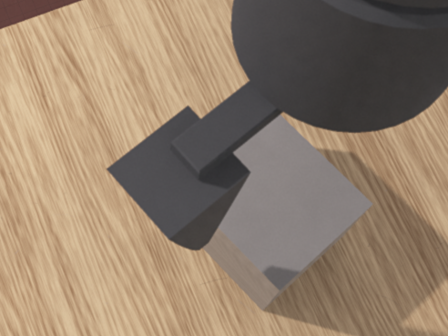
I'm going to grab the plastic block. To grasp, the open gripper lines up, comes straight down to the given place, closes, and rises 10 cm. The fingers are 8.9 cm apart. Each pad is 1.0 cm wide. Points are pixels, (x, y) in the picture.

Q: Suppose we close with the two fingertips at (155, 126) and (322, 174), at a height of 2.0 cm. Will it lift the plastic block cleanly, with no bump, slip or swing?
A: No
